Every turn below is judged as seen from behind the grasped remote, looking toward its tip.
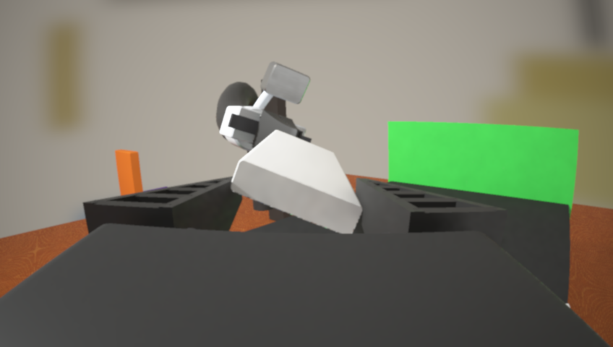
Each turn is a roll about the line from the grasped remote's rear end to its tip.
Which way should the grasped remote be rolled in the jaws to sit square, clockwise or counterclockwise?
Counterclockwise

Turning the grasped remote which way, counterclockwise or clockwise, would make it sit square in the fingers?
Counterclockwise
